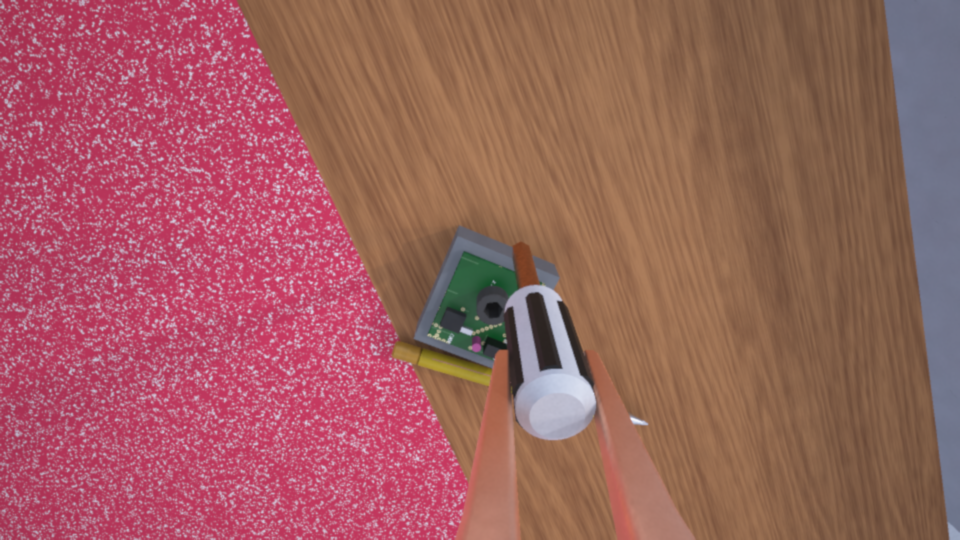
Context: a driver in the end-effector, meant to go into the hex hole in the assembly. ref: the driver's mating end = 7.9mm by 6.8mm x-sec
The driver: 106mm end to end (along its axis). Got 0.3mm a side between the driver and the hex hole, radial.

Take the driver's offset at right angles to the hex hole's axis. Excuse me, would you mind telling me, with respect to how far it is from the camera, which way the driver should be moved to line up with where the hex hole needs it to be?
Farther from the camera
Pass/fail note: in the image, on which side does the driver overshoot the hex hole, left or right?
Right
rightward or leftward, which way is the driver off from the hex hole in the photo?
rightward
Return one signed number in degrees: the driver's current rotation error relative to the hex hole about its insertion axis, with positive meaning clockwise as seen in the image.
-23.0
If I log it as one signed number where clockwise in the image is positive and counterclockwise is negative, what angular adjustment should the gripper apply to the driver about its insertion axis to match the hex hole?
23.0°
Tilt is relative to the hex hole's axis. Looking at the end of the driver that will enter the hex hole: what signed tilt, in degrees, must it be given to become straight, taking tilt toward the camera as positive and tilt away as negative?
-3.7°
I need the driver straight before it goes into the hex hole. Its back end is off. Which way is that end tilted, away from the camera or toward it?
Away from the camera.
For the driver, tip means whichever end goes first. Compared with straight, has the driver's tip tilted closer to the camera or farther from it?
Closer to the camera.
